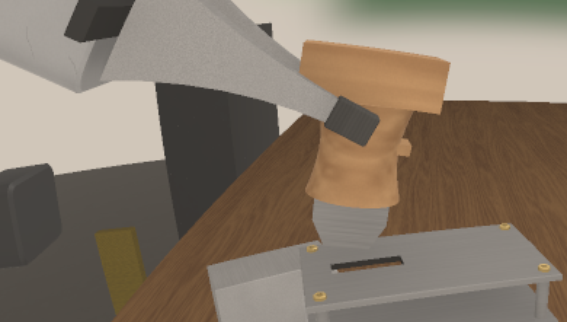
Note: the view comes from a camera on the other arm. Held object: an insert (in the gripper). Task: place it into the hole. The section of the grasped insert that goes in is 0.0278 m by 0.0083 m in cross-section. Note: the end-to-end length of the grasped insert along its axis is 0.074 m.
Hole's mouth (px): [366, 264]
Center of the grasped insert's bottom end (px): [345, 245]
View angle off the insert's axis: 69 degrees
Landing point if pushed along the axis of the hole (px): [347, 266]

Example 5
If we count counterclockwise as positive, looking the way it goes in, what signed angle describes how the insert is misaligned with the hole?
-5°

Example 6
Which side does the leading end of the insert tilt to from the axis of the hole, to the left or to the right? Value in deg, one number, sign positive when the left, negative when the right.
11

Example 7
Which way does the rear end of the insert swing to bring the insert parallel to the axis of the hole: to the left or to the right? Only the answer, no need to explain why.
Left

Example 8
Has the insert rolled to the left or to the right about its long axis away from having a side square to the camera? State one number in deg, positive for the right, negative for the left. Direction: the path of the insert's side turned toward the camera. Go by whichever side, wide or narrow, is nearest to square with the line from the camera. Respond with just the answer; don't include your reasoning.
4

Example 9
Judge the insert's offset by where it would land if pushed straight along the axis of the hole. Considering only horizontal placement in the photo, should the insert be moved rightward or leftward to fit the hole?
It should be moved rightward.

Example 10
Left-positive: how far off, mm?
8 mm
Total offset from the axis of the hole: 8 mm
